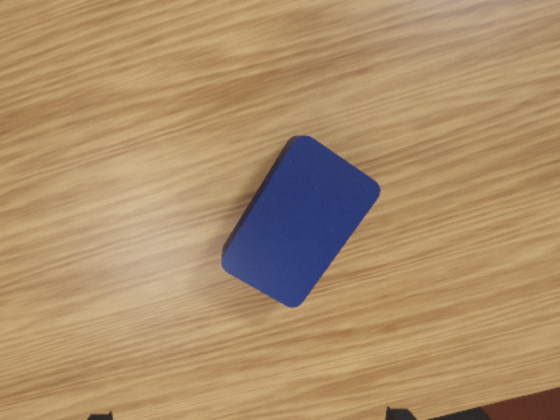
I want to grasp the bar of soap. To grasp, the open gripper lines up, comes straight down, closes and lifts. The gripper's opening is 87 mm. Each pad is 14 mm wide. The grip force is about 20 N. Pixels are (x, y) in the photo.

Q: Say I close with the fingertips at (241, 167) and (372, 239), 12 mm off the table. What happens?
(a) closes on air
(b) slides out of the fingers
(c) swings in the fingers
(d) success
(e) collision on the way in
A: d
